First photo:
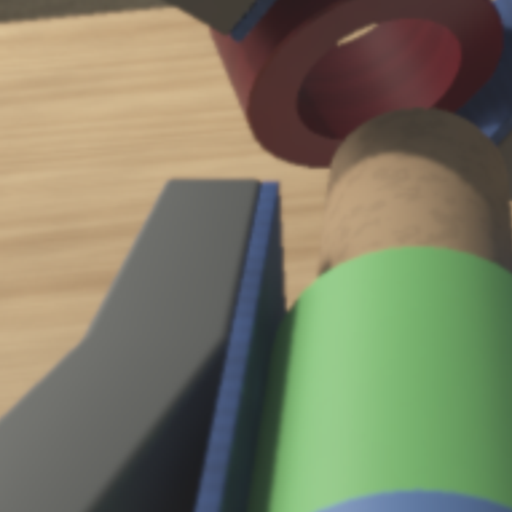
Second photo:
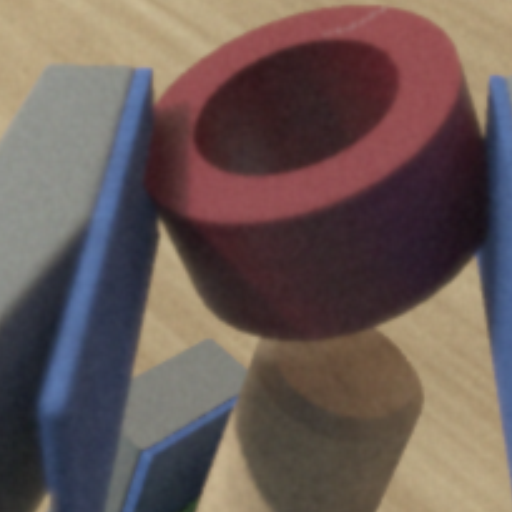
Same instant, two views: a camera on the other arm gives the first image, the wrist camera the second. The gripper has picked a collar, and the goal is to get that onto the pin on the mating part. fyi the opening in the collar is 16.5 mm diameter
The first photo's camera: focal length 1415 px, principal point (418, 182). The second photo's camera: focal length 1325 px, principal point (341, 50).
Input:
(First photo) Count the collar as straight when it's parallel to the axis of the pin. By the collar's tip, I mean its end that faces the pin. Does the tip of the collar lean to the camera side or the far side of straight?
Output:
It leans to the far side, by 27°.
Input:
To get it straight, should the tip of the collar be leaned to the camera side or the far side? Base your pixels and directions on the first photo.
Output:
Lean it 27° to the camera side.
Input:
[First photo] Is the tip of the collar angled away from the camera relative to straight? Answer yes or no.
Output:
yes
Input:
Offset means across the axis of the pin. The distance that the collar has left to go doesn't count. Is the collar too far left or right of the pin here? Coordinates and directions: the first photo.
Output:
left
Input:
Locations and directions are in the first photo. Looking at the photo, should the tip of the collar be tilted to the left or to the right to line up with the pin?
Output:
To the left.
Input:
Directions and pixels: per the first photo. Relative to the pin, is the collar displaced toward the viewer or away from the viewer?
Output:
Toward the viewer
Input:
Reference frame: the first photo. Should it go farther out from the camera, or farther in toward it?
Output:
Farther out from the camera, 2.8 mm.
